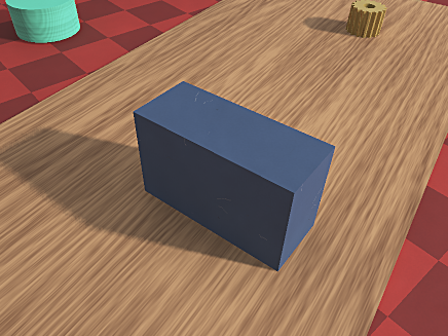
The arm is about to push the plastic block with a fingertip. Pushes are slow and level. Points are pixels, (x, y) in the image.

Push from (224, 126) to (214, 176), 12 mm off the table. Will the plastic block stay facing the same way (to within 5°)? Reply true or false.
false
